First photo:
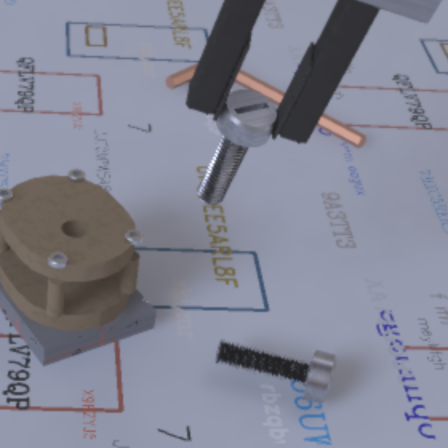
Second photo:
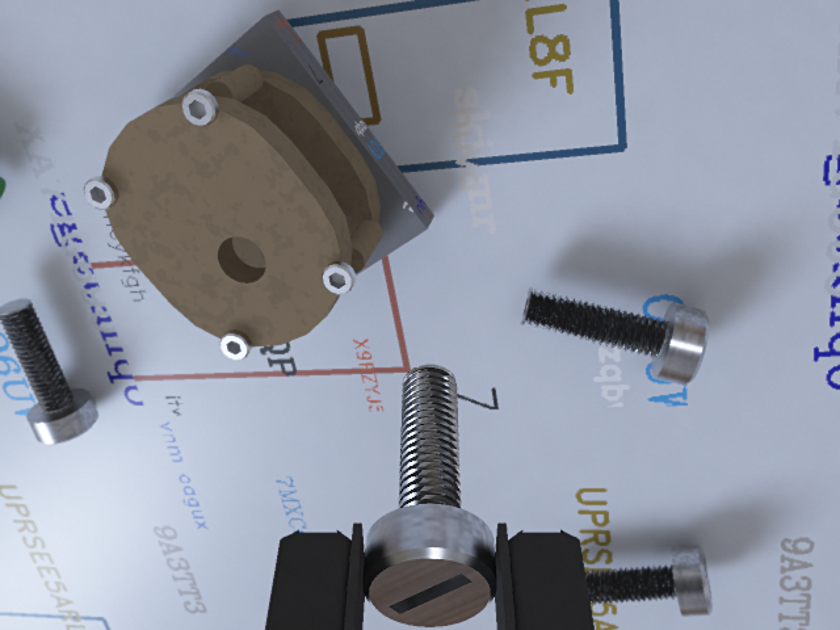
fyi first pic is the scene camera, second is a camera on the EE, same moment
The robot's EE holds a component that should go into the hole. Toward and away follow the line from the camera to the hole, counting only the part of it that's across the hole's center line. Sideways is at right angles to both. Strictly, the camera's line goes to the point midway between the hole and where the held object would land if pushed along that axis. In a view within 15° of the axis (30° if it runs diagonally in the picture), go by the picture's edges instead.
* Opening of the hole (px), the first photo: [75, 228]
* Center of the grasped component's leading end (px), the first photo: [209, 195]
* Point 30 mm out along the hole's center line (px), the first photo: [82, 144]
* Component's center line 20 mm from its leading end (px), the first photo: [233, 146]
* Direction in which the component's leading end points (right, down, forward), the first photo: [-0.24, 0.60, 0.77]
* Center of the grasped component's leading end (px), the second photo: [429, 382]
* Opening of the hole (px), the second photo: [241, 260]
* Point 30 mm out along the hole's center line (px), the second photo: [157, 349]
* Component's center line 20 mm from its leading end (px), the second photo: [429, 493]
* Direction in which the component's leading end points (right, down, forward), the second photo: [0.00, -0.63, 0.78]
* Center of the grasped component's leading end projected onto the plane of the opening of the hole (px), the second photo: [456, 310]
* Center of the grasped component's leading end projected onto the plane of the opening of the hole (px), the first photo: [199, 257]
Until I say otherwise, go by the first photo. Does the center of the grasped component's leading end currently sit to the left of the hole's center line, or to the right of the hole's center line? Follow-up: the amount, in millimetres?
37.3 mm right
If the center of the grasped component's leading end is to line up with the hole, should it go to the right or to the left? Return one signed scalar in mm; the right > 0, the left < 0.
-37.3
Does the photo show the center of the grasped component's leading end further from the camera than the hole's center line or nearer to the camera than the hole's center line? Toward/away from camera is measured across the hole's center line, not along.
Nearer
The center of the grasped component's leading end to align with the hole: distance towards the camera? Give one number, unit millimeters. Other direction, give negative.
-6.9
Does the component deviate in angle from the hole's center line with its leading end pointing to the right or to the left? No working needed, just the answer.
Left
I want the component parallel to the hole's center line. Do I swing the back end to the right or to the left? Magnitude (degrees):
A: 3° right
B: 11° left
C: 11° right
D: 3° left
B
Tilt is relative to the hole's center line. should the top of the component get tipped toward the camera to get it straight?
no
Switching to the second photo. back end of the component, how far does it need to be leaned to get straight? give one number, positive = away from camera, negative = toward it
-3°
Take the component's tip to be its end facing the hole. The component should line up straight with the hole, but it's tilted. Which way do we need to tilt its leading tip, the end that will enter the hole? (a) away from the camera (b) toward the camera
a
